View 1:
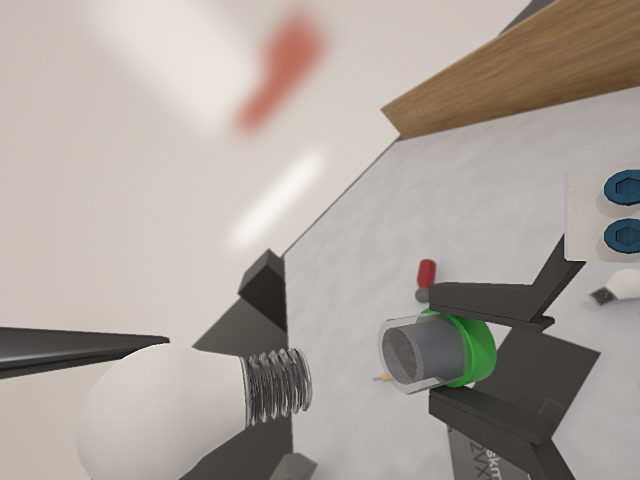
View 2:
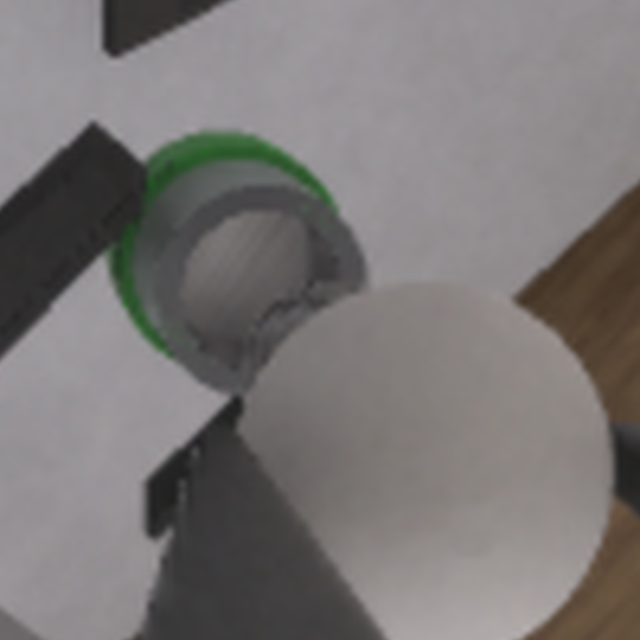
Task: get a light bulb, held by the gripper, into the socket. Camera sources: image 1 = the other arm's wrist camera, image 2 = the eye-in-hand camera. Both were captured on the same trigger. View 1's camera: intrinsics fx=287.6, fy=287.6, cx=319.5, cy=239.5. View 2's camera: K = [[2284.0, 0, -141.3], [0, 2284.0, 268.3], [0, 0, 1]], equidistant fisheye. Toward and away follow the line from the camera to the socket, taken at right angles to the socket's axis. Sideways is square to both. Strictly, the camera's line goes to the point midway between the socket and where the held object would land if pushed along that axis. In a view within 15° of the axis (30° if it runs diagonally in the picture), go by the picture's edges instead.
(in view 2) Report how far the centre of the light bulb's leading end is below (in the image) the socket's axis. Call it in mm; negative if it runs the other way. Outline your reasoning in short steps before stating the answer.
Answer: Leading end at (327, 366), socket at (262, 293)
Gap along the axis ≈ 27.4 mm
Pushed straight in, it lands at (262, 293)
Its miss has a component of 0.3 px down in the image
Scale that way ≈ 11.26 px/mm
Offset = 0.3 / 11.26 = 0.0 mm
Answer: 0.0
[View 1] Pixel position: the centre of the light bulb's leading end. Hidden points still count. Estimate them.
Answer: (302, 377)
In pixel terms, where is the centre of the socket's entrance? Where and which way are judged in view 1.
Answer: (397, 355)
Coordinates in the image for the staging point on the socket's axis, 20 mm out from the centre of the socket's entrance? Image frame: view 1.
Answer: (330, 370)
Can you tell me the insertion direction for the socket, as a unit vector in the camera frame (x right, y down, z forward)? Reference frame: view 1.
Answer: [0.92, -0.03, 0.39]
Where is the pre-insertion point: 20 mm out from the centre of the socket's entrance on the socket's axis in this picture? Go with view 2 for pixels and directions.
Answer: (308, 344)
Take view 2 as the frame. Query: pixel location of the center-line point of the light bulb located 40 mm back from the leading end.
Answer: (466, 522)
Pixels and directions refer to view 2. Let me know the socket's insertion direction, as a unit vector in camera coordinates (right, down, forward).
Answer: [-0.01, -0.19, 0.98]
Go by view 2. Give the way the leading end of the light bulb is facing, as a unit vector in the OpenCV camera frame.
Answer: [-0.01, -0.19, 0.98]
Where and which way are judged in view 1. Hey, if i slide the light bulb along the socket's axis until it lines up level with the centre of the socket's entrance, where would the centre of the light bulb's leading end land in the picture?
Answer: (397, 355)
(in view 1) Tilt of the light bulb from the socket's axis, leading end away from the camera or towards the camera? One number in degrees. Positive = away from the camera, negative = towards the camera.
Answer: 0
